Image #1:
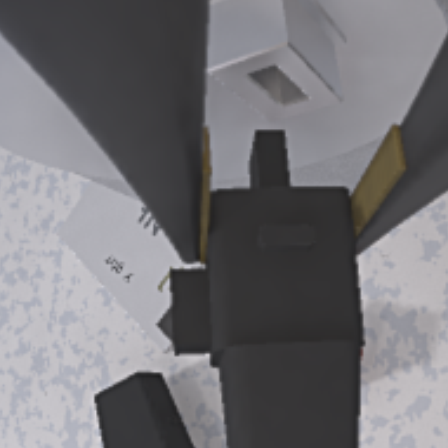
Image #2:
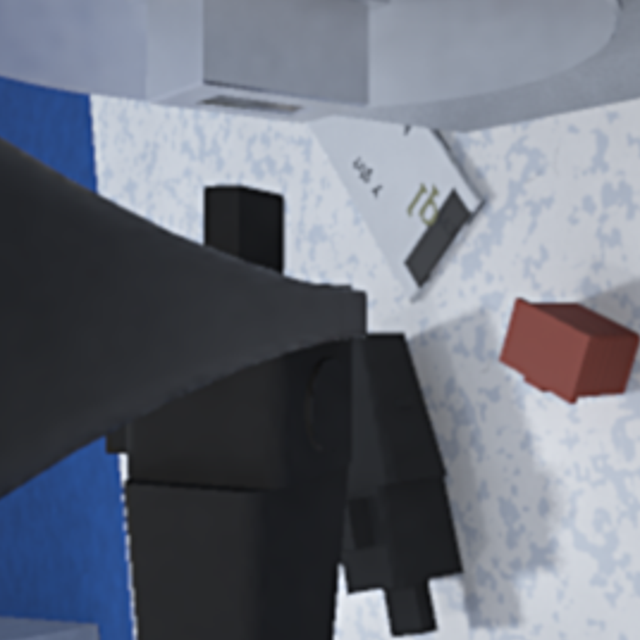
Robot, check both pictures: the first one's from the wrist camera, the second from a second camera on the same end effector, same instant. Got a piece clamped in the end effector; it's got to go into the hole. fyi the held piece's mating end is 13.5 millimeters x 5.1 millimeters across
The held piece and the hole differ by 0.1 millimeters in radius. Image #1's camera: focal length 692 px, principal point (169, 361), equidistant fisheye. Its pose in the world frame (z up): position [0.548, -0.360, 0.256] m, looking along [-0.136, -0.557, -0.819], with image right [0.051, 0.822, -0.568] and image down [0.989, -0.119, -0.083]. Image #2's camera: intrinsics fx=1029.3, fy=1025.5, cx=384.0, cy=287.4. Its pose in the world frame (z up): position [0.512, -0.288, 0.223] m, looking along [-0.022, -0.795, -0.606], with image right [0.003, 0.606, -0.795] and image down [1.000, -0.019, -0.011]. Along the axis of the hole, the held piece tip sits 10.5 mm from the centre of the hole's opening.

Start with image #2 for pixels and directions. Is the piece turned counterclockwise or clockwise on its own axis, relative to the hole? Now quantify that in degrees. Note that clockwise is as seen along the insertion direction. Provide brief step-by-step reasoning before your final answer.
Across its tip, its midline runs from (229, 190) to (262, 189)
Matched to the hole, that would run from (236, 191) to (254, 188)
So it's rolled about 33° clockwise
Answer: clockwise, 33°

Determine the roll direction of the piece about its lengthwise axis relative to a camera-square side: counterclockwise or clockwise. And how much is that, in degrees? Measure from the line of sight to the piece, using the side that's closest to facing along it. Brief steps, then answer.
Across its tip, its midline runs from (229, 190) to (262, 189)
Square to the camera, that would run from (227, 189) to (264, 190)
So it's rolled about 28° counterclockwise
Answer: counterclockwise, 28°

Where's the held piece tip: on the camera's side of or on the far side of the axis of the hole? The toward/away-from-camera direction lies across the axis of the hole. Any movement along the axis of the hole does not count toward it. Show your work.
Image #2: tip at (245, 189), hole at (258, 105)
Image #1: tip at (265, 146), hole at (278, 87)
Let g be the gap along the axis, d the offset away from image #2's camera, and s the offset to the right in image #2
s ≈ -1.6 mm
In image #2 it looks 11.0 mm out along the axis: 0.98 g + 0.19 d = 11.0
In image #1 it looks -3.4 mm across the axis (right is positive): -0.6 d + 0.8 s = -3.4
Solving: g = 10.5 mm, d = 3.5 mm
Answer: far side
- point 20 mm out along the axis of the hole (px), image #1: (290, 191)
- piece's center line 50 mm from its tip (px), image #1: (287, 439)
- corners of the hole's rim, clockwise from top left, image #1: (246, 75), (274, 66), (308, 98), (282, 106)
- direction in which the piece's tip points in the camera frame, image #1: [-0.04, -0.99, 0.13]
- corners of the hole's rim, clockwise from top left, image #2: (200, 102), (220, 95), (314, 108), (292, 114)
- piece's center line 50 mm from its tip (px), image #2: (243, 569)
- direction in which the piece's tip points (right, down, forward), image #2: [0.00, -1.00, 0.01]
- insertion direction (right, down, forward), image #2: [0.00, -1.00, 0.02]
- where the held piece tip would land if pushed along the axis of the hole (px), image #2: (245, 110)
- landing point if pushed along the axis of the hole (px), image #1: (260, 94)

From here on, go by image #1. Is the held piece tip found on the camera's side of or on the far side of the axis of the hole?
far side

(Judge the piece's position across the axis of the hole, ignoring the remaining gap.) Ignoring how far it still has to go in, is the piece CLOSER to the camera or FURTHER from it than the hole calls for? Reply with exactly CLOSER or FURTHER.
FURTHER
